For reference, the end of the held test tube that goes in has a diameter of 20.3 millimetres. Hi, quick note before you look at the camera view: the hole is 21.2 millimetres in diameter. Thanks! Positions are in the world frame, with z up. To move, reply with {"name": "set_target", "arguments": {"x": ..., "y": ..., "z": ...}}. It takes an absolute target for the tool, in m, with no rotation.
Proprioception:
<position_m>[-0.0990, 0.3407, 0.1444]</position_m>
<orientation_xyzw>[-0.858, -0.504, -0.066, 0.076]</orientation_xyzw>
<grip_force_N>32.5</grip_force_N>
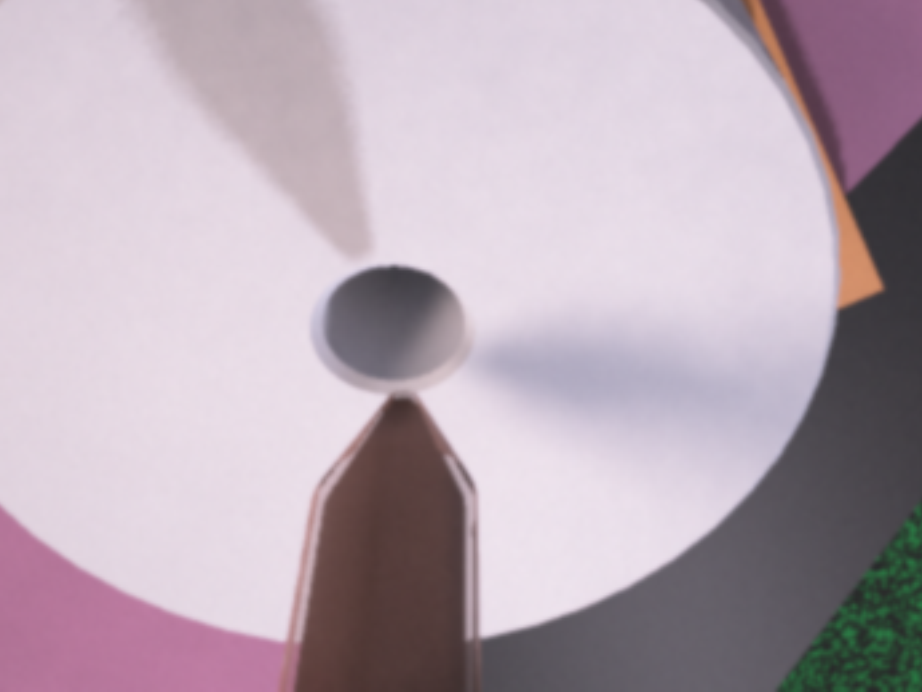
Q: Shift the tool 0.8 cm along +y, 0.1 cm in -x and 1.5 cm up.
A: {"name": "set_target", "arguments": {"x": -0.1000, "y": 0.3487, "z": 0.1594}}
